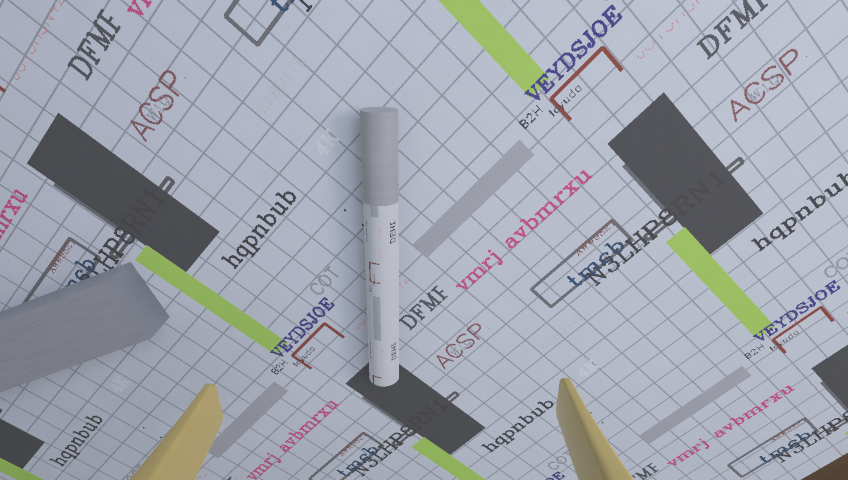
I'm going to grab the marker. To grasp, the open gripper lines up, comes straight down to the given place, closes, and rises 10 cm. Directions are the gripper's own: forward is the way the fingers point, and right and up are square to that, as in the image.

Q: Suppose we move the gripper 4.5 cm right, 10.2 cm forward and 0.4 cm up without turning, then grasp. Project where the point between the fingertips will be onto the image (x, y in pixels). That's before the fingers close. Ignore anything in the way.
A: (491, 242)

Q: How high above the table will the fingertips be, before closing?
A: 0.0 cm

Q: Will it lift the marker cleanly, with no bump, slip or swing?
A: No.
